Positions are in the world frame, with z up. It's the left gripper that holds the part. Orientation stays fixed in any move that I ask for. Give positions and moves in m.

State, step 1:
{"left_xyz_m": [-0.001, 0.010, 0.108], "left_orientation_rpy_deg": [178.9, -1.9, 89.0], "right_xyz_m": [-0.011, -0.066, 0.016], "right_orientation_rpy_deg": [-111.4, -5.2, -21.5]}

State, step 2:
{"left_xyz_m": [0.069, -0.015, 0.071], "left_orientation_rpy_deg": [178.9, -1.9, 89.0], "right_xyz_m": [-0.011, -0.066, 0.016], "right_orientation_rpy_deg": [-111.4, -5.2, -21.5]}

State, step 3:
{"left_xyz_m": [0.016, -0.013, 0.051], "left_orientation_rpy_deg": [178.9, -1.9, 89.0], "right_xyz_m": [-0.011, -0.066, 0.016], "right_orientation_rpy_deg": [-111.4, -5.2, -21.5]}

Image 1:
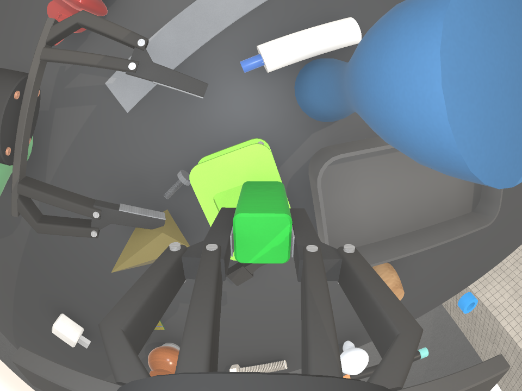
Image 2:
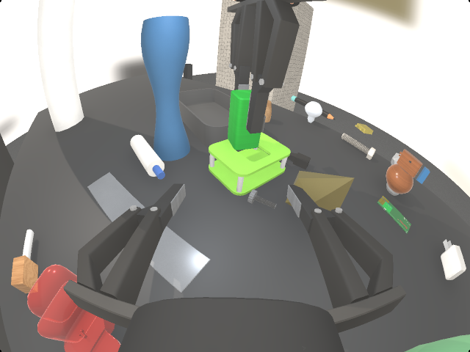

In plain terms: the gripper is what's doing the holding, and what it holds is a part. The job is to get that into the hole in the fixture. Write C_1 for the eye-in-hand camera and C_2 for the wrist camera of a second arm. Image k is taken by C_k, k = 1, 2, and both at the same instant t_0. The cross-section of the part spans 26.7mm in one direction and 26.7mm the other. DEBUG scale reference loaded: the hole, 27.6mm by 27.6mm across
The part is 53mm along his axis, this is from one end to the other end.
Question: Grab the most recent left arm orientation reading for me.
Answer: [178.9, -1.9, 89.0]
